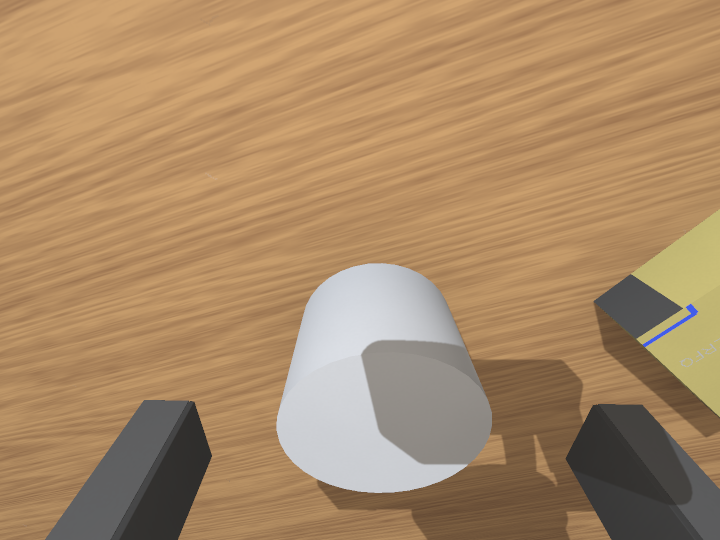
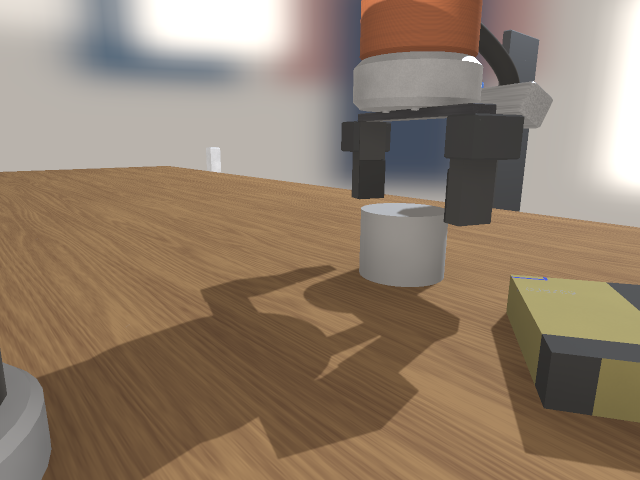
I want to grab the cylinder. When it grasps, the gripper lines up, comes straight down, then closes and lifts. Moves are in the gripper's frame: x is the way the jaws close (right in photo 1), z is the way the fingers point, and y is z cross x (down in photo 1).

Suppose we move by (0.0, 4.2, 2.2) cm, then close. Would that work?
No.

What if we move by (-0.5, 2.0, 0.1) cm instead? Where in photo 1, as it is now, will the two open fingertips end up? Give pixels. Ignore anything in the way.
(203, 468) and (538, 470)
